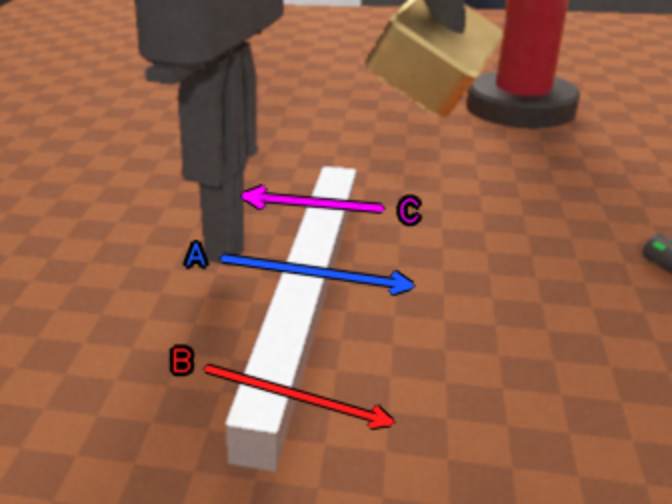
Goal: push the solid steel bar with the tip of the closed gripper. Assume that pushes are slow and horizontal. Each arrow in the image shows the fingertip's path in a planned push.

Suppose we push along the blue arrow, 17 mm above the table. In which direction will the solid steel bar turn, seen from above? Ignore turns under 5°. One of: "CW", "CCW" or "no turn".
CW
